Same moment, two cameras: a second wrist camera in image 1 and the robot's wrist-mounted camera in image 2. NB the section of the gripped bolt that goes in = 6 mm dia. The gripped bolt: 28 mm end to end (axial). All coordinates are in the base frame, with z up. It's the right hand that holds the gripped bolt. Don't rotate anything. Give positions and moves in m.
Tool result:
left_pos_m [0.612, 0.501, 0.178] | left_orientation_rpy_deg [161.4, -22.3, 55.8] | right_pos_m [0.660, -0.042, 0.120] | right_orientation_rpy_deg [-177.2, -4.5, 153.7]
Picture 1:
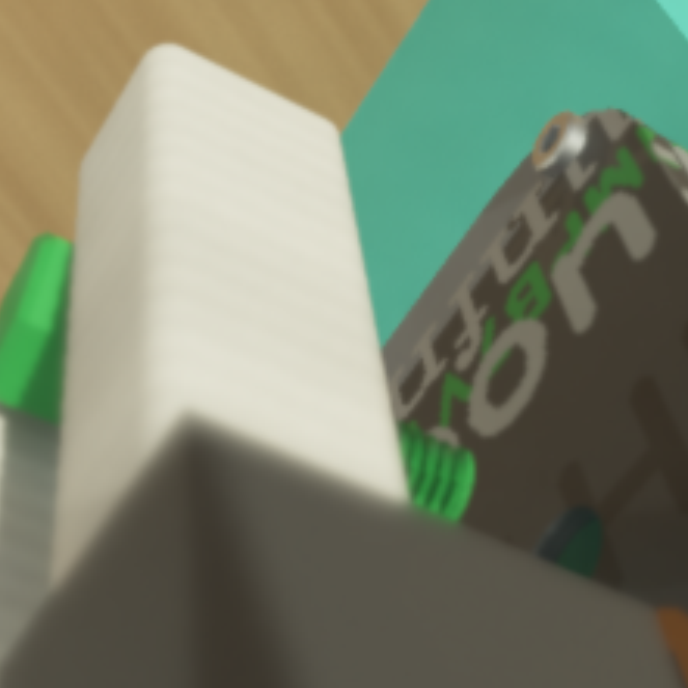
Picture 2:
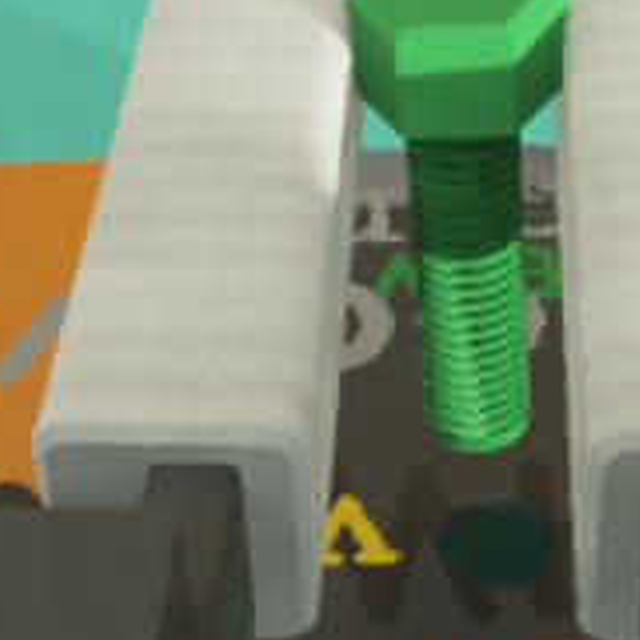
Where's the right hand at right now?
[0.660, -0.042, 0.120]
